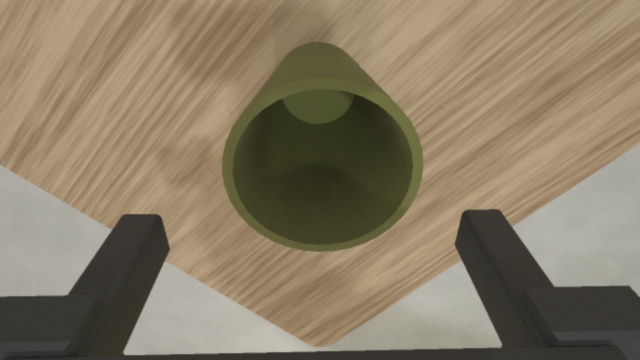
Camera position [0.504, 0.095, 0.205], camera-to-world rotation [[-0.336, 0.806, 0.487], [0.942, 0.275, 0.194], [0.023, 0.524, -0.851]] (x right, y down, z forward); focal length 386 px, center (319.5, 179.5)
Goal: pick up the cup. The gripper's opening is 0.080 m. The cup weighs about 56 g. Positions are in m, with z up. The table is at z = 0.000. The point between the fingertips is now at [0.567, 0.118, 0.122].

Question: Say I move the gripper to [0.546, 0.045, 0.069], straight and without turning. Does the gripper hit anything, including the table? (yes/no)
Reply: yes

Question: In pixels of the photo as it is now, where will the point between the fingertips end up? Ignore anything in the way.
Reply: [120, 24]
